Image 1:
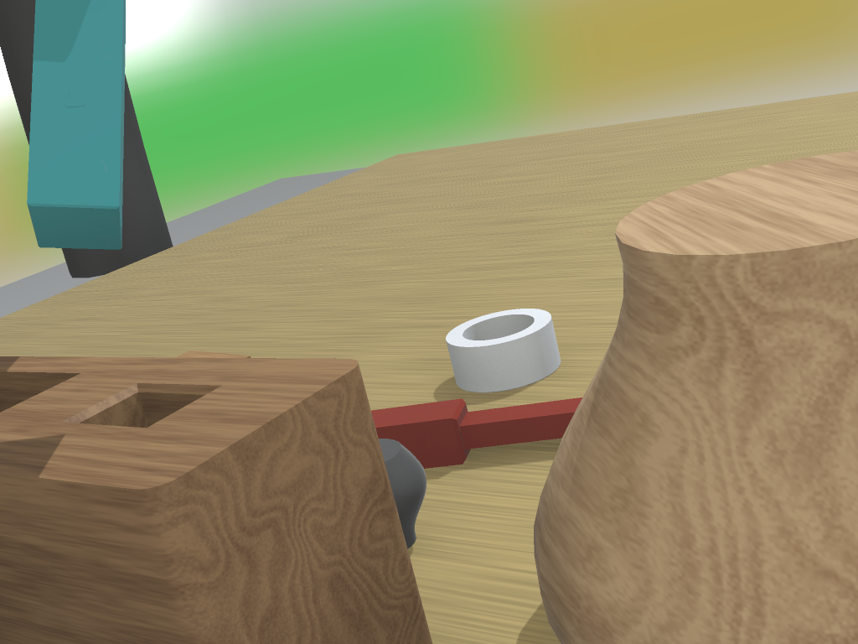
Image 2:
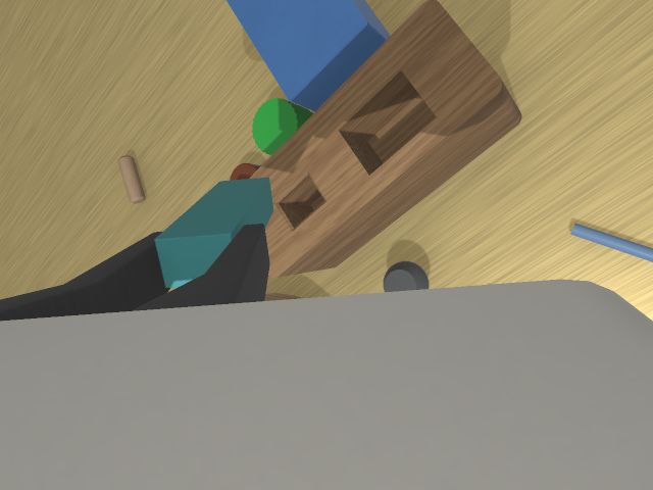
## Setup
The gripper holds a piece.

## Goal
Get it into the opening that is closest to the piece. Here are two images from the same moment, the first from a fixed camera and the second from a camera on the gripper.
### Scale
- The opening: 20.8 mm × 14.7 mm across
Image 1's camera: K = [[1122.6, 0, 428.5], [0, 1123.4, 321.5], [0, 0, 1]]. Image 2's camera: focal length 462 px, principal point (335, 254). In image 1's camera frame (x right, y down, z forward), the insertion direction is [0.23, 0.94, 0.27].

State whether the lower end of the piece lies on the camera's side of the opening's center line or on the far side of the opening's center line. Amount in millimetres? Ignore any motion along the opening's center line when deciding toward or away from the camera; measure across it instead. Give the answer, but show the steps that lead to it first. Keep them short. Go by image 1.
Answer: Image 1: tip at (77, 229), opening at (141, 403)
Image 2: tip at (247, 195), opening at (299, 201)
Let g be the gap along the axis, d the offset away from image 1's camera, and s the offset to the right in image 1
s ≈ -1.1 mm
In image 1 it looks 30.1 mm out along the axis: 0.96 g + 0.27 d = 30.1
In image 2 it looks 20.9 mm out along the axis: 0.54 g - 0.83 d - 0.1 s = 20.9
Solving: g = 32.5 mm, d = -3.9 mm
=> camera's side, 3.9 mm

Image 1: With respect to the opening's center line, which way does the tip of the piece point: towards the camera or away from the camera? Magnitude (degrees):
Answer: towards, 28°

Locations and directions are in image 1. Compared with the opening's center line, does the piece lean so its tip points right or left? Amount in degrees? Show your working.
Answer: Tip at (77, 229)
30 mm back along its center line: (82, 61)
If it were straight, that would be at (16, 42)
The difference has a component of 58.7 px right
At about 6.39 px/mm, that's 58.7 / 6.39 = 9.2 mm
Its tail end leans asin(9.2 / 30) = 18° that way, so its tip points left
=> left, 18°

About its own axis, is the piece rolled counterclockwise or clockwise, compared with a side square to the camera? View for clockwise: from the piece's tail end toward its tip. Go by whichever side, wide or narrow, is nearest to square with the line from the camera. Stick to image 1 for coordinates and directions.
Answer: clockwise

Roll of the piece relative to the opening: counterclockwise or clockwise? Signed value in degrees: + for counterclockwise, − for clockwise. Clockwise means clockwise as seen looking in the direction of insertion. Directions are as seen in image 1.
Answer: -36
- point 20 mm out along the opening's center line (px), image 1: (106, 294)
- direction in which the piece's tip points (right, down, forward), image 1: [0.06, 0.96, -0.27]
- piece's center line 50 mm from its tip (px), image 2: (217, 235)
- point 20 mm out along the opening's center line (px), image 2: (273, 199)
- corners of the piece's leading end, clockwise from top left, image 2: (220, 181), (269, 176), (273, 210), (225, 214)
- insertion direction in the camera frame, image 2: [0.48, -0.06, 0.88]
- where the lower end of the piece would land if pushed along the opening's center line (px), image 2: (292, 199)
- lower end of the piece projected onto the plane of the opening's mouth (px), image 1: (136, 411)

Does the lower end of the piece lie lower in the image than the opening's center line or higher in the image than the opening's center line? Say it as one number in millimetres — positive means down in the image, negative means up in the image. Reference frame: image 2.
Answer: -0.7

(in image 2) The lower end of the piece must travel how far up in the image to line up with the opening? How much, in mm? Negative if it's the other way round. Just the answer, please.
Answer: -0.7

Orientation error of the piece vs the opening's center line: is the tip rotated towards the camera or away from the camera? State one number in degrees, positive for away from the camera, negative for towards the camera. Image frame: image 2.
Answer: +30

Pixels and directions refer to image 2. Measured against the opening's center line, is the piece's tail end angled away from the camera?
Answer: no

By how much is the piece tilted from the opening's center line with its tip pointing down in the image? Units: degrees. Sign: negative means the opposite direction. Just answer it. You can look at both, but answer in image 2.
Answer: -15

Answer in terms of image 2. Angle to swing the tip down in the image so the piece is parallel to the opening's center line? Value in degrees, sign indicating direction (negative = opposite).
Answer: +15
